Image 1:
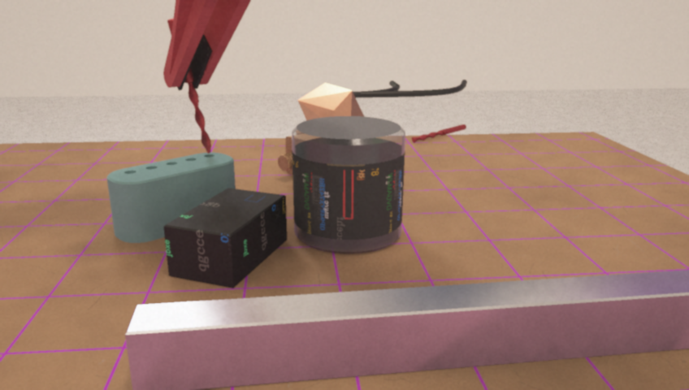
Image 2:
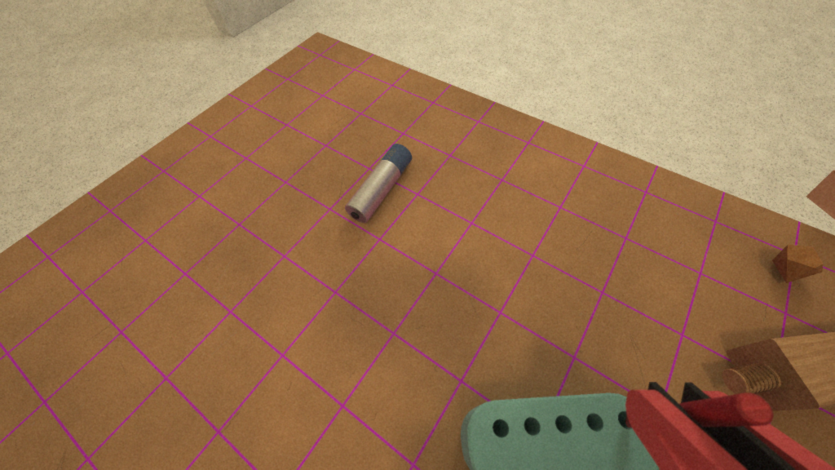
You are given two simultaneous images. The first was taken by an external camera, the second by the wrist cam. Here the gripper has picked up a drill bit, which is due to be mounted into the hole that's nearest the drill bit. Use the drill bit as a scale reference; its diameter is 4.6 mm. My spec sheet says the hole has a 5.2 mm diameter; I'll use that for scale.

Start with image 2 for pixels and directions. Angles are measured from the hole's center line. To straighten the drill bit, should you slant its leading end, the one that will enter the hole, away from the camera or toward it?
toward
